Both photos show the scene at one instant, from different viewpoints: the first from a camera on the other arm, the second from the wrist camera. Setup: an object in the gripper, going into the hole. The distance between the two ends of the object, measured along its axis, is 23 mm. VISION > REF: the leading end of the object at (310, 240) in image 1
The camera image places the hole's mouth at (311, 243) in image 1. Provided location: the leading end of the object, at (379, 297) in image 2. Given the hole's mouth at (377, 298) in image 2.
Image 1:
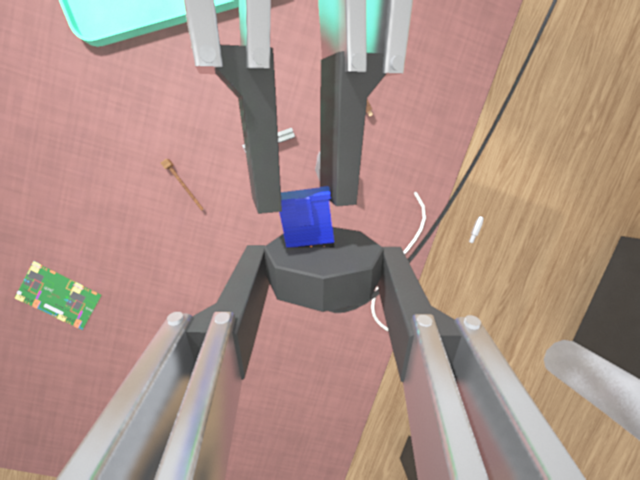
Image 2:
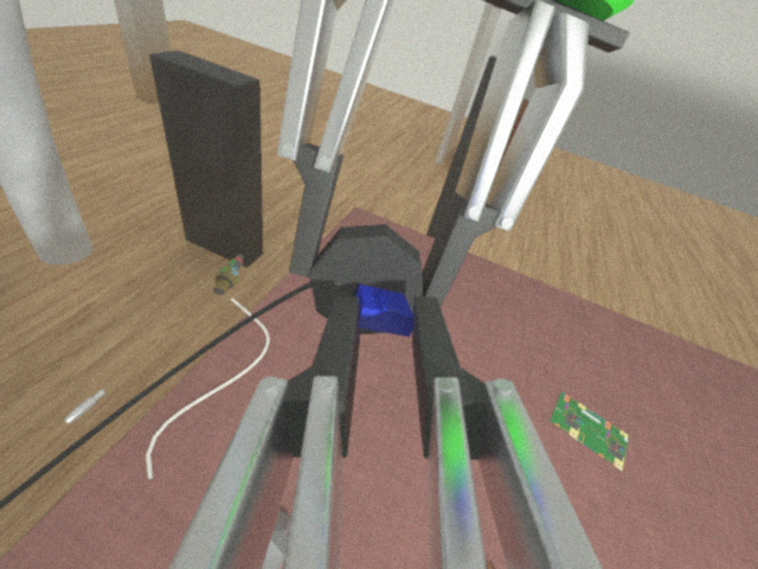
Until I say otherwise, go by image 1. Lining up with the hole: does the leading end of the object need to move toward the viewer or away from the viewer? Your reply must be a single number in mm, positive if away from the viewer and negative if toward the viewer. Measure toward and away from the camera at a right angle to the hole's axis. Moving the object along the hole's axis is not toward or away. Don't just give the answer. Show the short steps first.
Image 1: leading end at (310, 240), hole at (311, 243)
Image 2: leading end at (379, 297), hole at (377, 298)
Let g be the gap along the axis, d the offset away from image 1's camera, and s the offset to the right in image 1
s ≈ -0.4 mm
In image 1 it looks 1.4 mm out along the axis: 0.91 g + 0.41 d = 1.4
In image 2 it looks -0.6 mm out along the axis: 0.51 g + 0.84 d - 0.19 s = -0.6
Solving: g = 2.6 mm, d = -2.4 mm
So: 2.4
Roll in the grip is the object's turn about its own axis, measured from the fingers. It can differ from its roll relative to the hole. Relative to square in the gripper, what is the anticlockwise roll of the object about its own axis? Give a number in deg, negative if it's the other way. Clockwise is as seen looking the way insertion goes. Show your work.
Across its leading end, its midline runs from (287, 242) to (333, 237)
Square in the fingers, that would run from (287, 246) to (332, 234)
So it's rolled about 17° clockwise
So: -17
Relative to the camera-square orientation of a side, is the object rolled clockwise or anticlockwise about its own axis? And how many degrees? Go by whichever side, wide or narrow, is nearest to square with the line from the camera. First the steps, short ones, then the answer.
Across its leading end, its midline runs from (287, 242) to (333, 237)
Square to the camera, that would run from (287, 244) to (333, 236)
So it's rolled about 6° clockwise
So: 6 deg clockwise
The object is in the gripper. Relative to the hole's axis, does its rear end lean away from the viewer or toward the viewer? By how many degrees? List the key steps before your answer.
Leading end at (310, 240)
20 mm back along its center line: (303, 199)
If it were straight, that would be at (309, 197)
The difference has a component of 1.4 px toward the viewer
At about 0.66 px/mm, that's 1.4 / 0.66 = 2.1 mm
Its rear end leans asin(2.1 / 20) = 6° that way, so its leading end points away from the viewer
So: 6 deg toward
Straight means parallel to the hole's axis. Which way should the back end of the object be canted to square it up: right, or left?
It should be canted right.
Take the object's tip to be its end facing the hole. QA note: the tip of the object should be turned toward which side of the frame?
Left
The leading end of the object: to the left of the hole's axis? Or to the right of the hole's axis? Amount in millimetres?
0.4 mm left
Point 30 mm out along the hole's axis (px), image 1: (310, 178)
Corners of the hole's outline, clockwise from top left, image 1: (289, 239), (334, 239), (334, 247), (287, 247)
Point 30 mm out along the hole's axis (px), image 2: (375, 338)
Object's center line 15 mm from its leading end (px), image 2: (384, 313)
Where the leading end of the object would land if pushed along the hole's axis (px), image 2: (379, 294)
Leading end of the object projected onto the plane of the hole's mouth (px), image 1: (310, 245)
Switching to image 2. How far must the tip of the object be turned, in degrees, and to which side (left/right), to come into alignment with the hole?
9 degrees, right
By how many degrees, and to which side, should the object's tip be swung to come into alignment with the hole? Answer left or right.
9 degrees, right
